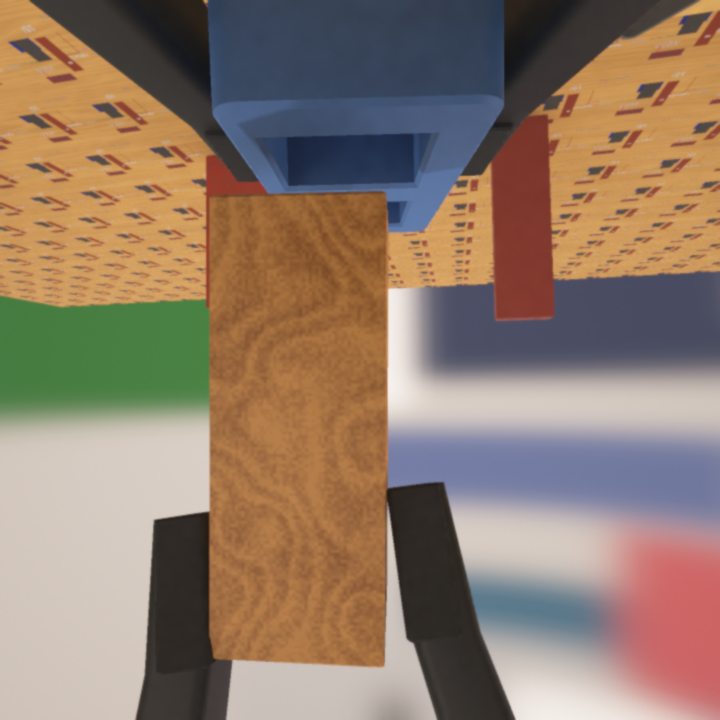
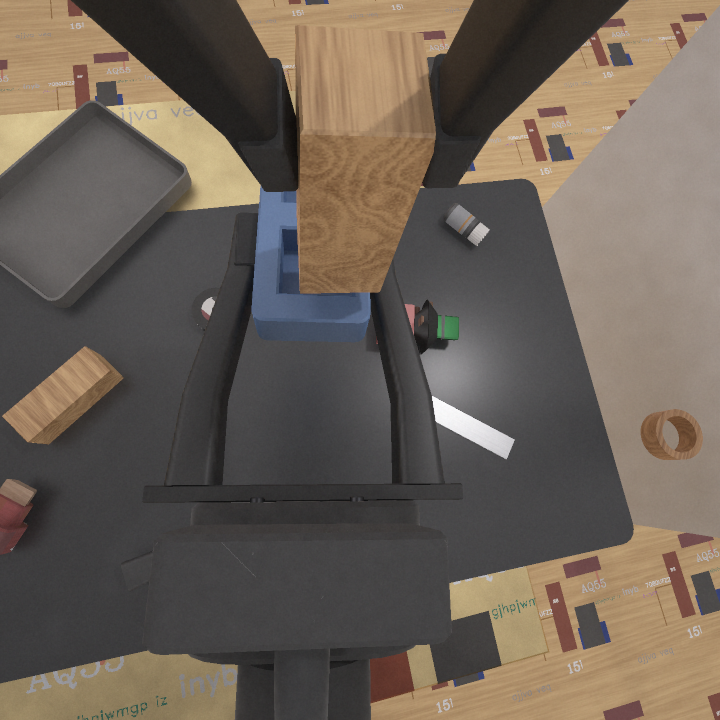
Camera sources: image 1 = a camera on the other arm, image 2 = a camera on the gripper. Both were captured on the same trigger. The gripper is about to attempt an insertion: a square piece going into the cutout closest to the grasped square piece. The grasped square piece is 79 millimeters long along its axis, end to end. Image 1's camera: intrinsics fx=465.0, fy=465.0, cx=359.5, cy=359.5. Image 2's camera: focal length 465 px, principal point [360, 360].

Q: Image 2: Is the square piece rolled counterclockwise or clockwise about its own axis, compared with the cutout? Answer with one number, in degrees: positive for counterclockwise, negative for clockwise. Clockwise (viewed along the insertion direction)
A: 4

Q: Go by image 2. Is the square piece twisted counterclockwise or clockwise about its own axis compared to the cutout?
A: counterclockwise

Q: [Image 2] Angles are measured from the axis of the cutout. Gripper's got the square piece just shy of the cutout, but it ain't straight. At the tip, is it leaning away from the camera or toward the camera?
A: Away

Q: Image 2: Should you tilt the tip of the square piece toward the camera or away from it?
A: toward

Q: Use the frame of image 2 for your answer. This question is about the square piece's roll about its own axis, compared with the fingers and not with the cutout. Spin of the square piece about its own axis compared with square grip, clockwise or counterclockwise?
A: counterclockwise

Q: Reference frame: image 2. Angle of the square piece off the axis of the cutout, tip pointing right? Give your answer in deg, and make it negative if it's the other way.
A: -2

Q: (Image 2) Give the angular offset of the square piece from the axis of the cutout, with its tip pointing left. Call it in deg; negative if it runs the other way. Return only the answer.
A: 2

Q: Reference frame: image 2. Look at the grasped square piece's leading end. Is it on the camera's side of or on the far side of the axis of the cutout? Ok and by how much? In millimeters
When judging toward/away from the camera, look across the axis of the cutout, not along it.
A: 5.6 mm to the camera's side

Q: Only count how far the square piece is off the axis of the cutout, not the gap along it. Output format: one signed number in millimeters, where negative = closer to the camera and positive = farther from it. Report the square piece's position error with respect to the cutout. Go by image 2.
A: -5.6

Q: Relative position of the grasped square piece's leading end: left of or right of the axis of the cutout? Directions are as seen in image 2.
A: right

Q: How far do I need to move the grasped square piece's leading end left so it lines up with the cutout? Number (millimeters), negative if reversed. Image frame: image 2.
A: 7.6
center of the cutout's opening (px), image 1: [349, 167]
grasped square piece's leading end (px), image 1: [312, 217]
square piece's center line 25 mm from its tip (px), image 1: [312, 344]
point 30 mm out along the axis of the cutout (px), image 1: [353, 311]
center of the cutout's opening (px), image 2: [317, 260]
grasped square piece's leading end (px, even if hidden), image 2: [337, 257]
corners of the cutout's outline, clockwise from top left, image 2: [281, 227], [354, 230], [355, 294], [278, 292]
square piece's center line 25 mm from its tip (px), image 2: [343, 220]
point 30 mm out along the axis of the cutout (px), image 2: [318, 212]
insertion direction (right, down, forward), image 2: [-0.10, 0.35, 0.93]
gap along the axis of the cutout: 11.6 mm
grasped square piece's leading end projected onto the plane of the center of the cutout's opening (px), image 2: [336, 273]
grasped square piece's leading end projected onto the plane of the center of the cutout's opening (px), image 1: [310, 157]

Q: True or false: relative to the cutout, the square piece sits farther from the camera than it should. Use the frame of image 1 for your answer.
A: False

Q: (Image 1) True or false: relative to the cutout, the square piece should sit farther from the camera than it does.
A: True
